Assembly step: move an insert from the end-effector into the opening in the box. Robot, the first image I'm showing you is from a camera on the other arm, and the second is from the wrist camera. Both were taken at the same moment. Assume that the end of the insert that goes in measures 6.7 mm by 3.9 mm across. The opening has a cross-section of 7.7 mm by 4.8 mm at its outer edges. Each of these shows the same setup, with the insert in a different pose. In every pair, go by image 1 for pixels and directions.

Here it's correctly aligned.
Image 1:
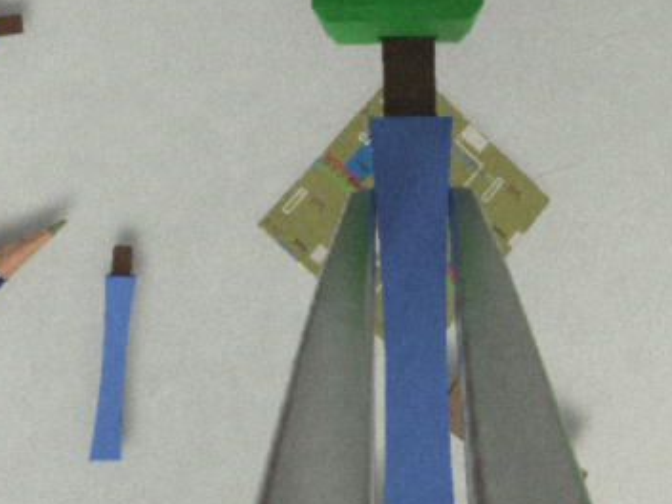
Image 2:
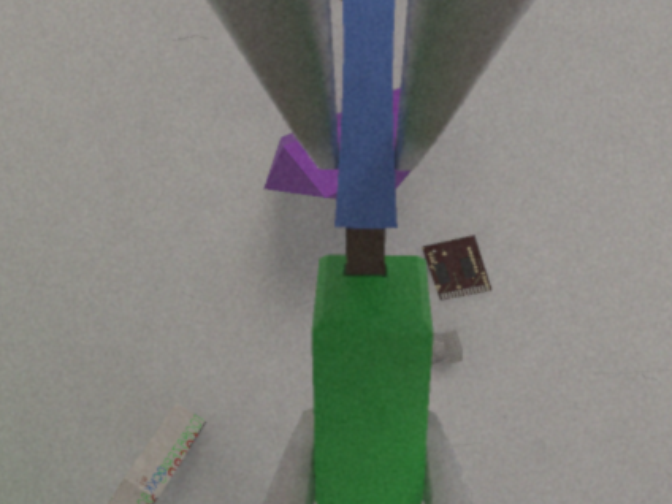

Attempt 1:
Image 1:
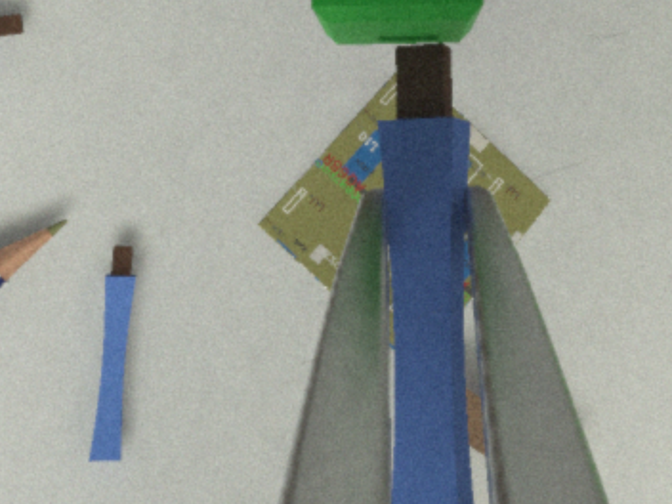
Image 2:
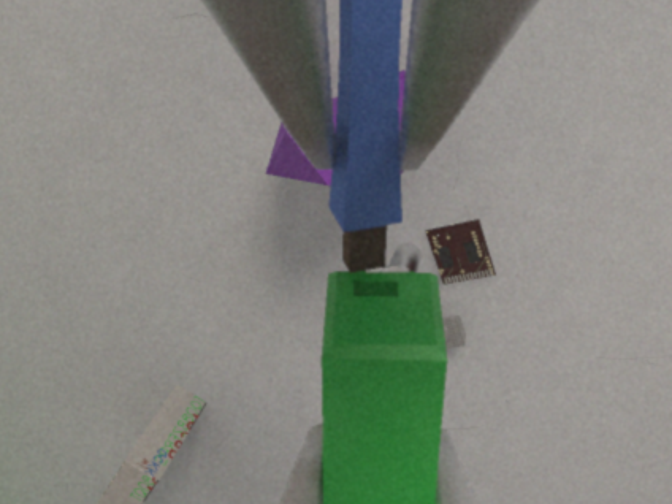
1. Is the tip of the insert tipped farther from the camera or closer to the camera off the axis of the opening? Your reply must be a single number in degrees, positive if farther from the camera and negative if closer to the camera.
2
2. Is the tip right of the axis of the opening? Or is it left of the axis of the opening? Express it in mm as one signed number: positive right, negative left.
2.0
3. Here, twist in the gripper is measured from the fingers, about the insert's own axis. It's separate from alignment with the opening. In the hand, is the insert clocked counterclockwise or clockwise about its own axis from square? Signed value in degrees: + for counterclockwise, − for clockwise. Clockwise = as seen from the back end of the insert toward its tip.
19
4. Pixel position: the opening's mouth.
[408, 38]
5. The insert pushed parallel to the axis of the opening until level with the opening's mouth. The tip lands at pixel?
[423, 44]

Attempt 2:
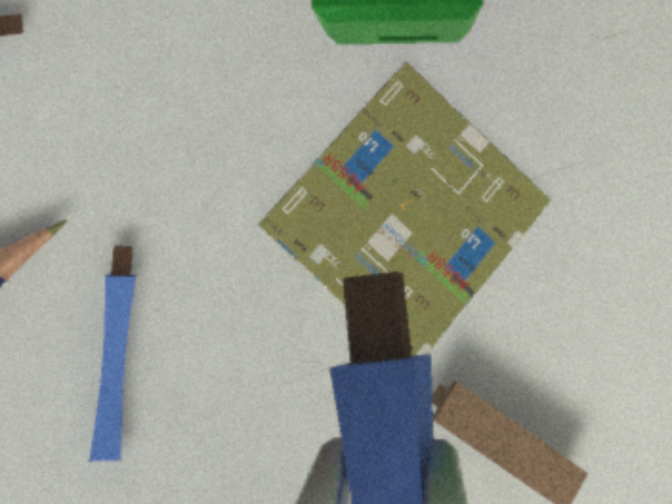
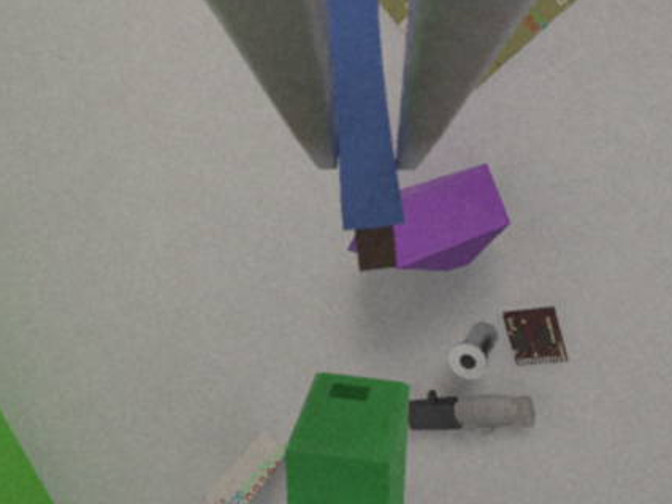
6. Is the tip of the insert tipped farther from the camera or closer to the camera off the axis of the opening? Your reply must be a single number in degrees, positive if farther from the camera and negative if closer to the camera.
7
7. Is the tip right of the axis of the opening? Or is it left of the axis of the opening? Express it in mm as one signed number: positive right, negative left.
-5.0
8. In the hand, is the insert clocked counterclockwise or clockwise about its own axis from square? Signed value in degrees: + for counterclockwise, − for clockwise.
5
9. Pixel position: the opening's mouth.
[408, 38]
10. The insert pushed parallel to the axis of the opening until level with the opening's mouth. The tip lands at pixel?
[368, 38]
